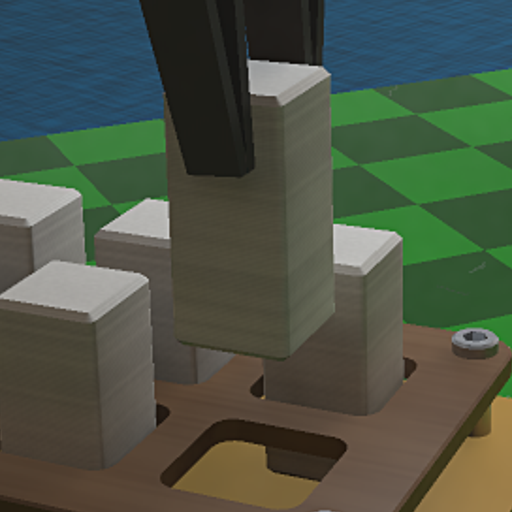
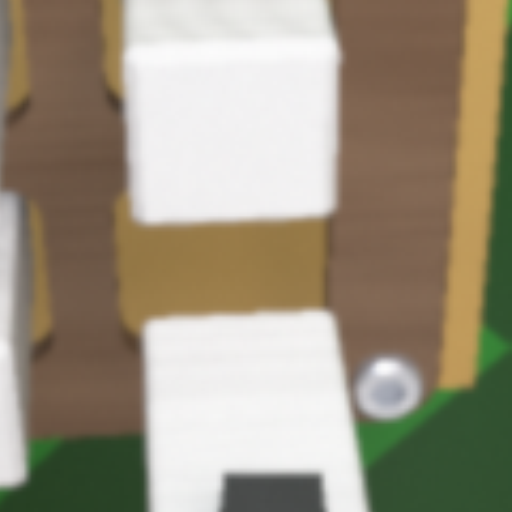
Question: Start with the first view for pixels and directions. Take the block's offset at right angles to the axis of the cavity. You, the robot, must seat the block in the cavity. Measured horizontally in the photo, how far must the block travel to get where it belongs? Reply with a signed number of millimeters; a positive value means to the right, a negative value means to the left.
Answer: -0.7 mm
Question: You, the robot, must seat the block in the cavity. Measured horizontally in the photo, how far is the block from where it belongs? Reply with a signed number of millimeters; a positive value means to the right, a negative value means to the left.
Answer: +0.7 mm
